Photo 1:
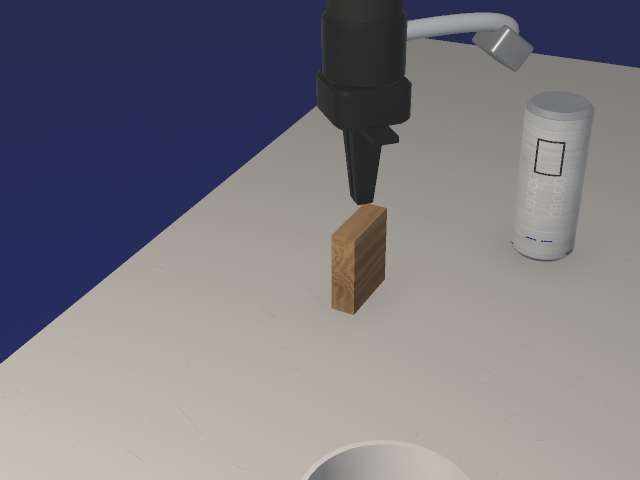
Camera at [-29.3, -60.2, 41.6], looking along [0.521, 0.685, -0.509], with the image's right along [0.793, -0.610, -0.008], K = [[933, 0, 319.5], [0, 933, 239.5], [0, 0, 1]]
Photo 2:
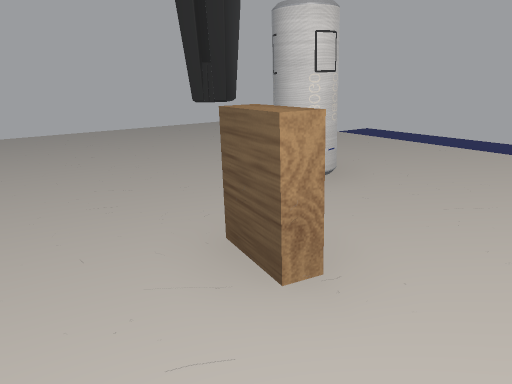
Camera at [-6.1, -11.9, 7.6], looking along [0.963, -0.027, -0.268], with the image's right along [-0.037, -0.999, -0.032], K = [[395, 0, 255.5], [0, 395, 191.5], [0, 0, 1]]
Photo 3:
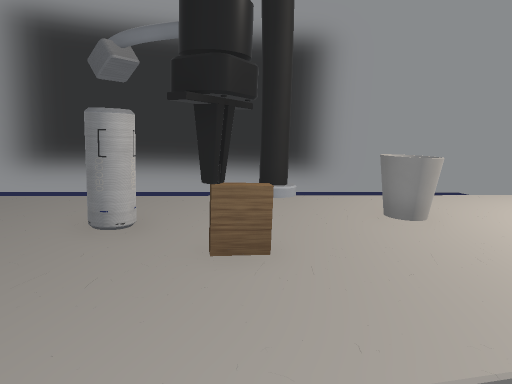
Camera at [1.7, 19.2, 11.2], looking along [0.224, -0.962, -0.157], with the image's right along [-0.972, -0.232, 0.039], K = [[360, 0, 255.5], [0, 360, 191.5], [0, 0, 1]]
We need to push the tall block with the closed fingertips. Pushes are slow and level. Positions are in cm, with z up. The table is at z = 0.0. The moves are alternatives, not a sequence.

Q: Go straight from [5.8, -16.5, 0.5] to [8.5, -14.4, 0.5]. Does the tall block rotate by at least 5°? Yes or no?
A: No

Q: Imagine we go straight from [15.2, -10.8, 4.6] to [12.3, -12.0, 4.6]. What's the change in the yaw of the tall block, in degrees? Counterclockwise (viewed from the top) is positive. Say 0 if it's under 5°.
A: 0
